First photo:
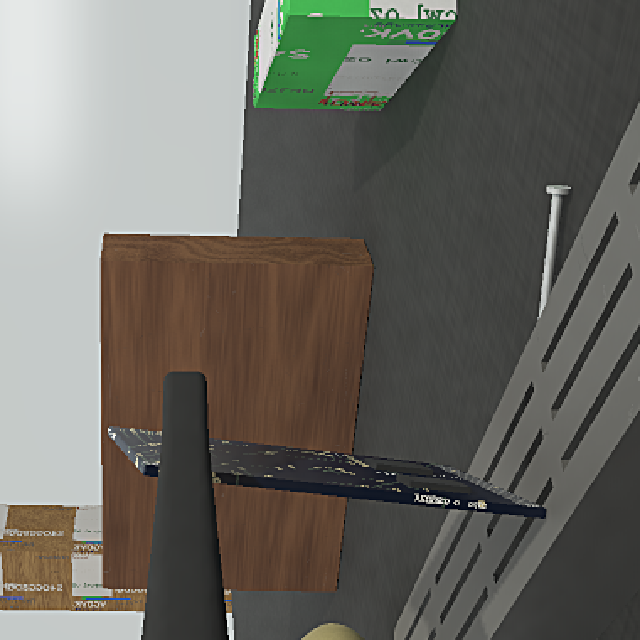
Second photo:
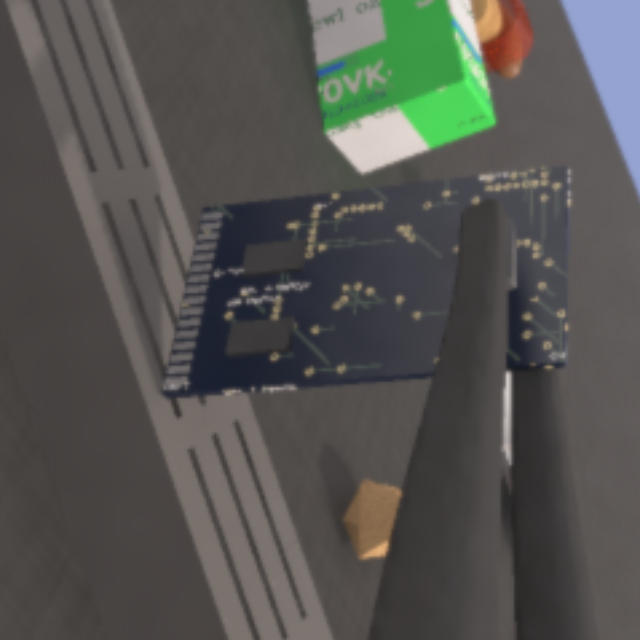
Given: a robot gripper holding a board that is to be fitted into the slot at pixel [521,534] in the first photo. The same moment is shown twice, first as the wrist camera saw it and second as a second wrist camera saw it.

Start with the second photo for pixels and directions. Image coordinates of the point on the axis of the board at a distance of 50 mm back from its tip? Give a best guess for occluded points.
(492, 268)
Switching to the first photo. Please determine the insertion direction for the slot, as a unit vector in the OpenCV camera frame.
[1.00, 0.02, 0.03]
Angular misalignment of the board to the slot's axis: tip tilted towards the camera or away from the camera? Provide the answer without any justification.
Away
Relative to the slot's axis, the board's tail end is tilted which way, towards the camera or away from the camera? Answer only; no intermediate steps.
Towards
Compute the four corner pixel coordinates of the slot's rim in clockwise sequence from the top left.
(550, 476), (553, 488), (495, 584), (493, 573)
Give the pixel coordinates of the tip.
(494, 490)
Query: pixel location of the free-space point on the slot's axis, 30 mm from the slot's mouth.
(333, 531)
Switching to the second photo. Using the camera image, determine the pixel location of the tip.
(184, 298)
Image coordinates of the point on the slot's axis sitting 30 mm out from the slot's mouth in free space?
(319, 247)
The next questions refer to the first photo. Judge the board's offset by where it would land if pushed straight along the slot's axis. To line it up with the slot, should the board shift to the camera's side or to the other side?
the camera's side
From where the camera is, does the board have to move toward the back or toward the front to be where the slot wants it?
front
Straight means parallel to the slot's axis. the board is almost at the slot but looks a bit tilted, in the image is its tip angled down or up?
its tip is angled down.
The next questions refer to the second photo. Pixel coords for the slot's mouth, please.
(142, 310)
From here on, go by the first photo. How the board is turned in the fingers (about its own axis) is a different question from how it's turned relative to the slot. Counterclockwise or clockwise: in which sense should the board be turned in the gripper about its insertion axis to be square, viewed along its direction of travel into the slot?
Clockwise
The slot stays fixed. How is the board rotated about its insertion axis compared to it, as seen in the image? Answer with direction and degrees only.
clockwise 40 degrees
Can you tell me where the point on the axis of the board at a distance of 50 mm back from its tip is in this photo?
(197, 456)
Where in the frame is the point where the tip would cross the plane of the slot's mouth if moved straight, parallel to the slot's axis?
(514, 490)
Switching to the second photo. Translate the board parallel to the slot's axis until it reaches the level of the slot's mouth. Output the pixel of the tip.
(166, 305)
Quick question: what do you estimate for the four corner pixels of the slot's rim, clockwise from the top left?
(101, 202), (108, 202), (182, 416), (176, 419)
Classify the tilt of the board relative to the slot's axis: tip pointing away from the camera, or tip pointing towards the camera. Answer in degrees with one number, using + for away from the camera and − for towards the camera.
1
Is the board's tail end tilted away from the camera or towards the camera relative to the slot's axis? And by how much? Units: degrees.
Towards, 1°
